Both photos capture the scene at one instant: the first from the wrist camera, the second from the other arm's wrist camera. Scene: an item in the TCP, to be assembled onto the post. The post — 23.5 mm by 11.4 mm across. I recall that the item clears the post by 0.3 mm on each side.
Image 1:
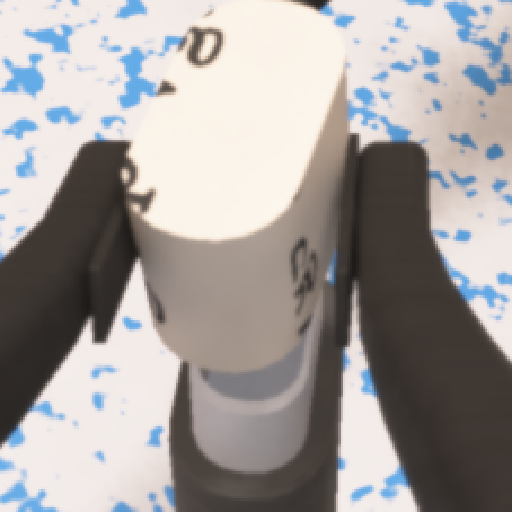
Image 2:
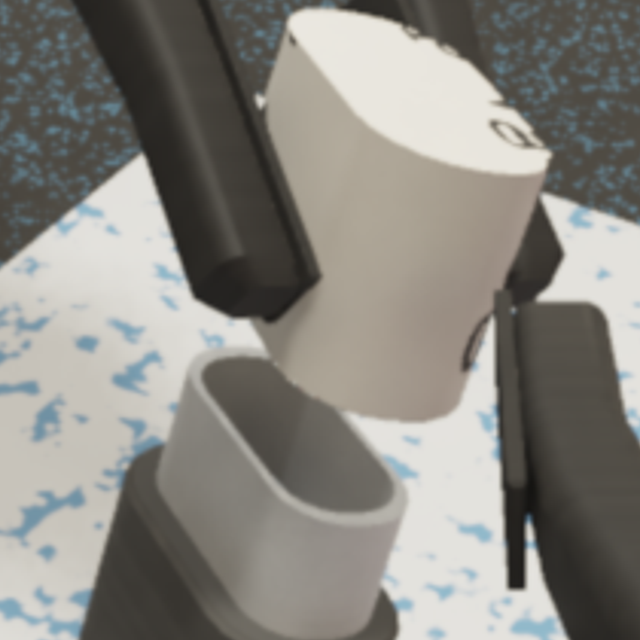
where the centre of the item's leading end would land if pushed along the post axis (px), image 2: [299, 430]
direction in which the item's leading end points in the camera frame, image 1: [0.06, 0.72, 0.69]

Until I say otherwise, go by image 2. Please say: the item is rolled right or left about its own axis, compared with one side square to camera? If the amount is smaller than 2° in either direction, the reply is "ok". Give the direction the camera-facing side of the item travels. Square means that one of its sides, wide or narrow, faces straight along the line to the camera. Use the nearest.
right
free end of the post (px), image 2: [296, 430]
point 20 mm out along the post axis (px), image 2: [366, 206]

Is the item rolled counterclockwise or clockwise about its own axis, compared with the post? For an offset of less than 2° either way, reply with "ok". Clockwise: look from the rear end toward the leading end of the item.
clockwise

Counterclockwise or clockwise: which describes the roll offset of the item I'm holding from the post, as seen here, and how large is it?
Clockwise, 10°.

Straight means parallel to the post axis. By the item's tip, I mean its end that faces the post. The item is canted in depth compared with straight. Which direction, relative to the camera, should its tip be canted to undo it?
Away from the camera

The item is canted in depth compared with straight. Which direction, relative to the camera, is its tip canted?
Toward the camera

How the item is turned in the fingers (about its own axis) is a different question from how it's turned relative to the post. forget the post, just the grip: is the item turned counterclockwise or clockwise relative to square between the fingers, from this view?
clockwise

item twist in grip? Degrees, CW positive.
+14°
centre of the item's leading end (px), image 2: [332, 326]
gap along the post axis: 9.5 mm
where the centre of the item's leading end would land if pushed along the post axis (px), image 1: [255, 307]
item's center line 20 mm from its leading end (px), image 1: [237, 111]

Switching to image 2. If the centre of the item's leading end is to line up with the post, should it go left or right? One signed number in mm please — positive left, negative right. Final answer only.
+0.2
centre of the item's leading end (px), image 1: [254, 248]

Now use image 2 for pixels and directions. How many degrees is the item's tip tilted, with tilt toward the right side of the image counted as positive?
-2°
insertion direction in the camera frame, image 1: [0.00, 0.74, 0.68]
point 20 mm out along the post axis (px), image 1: [256, 178]
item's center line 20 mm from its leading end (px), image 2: [414, 88]
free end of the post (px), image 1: [258, 308]
